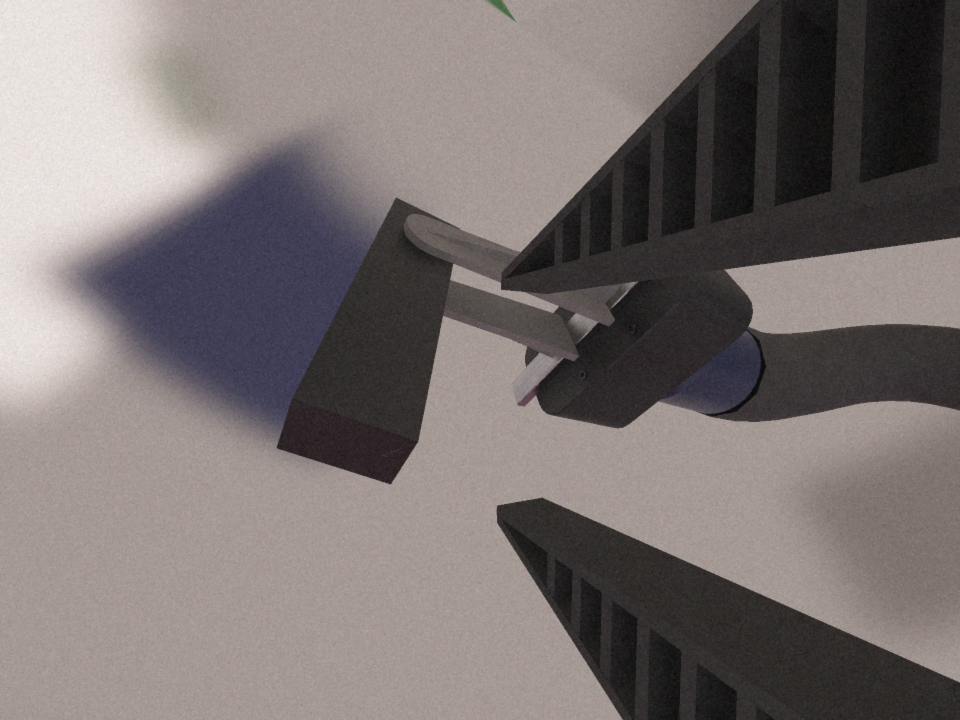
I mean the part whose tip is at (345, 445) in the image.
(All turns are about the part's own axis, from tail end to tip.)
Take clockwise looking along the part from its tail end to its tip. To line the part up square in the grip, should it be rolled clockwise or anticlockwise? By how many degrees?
anticlockwise, 4.9 degrees
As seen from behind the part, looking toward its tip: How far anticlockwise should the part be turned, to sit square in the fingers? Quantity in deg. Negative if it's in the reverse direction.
4.9
